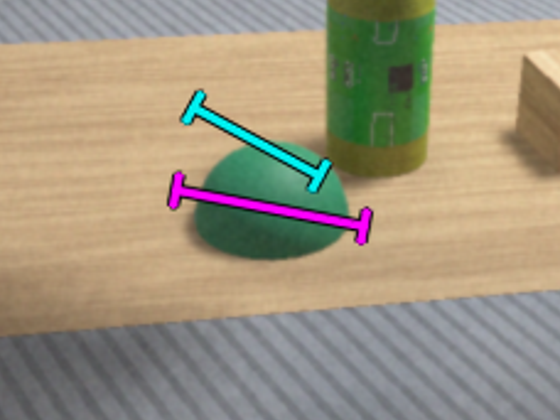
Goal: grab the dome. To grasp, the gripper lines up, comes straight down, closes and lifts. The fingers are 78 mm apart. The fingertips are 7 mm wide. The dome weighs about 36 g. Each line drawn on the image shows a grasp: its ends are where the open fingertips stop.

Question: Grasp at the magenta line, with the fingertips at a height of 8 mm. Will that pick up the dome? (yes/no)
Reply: yes
